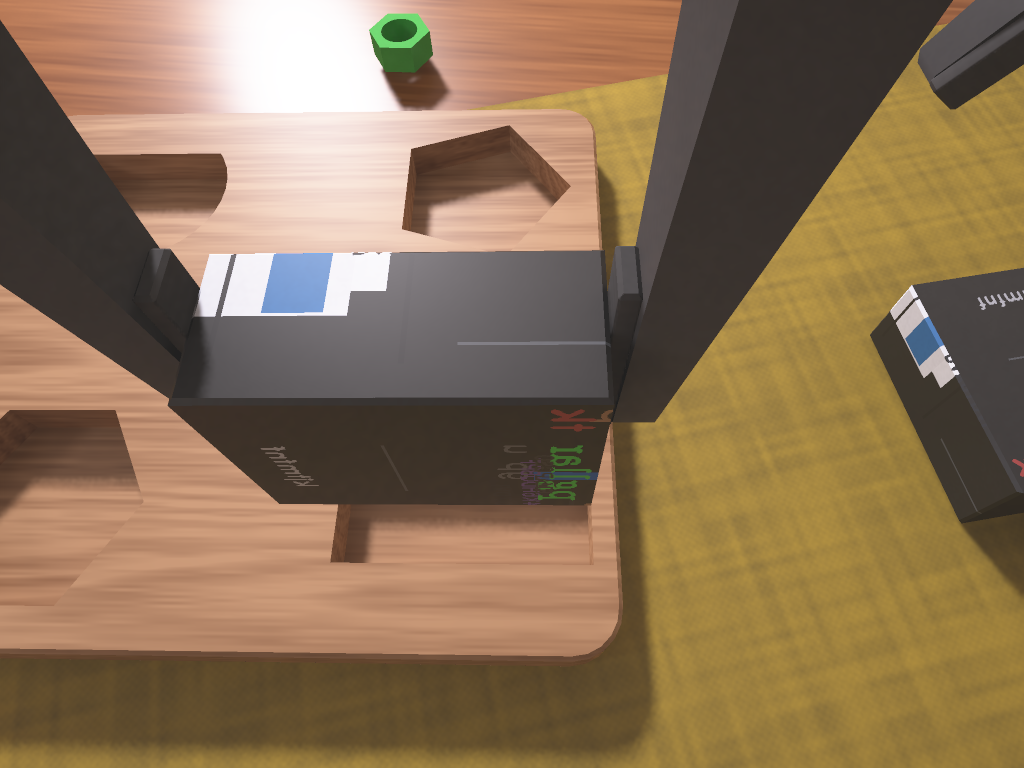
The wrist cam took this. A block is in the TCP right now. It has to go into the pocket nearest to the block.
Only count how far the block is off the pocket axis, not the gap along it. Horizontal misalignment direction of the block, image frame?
left
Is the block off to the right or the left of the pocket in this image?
The left
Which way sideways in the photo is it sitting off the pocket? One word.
left
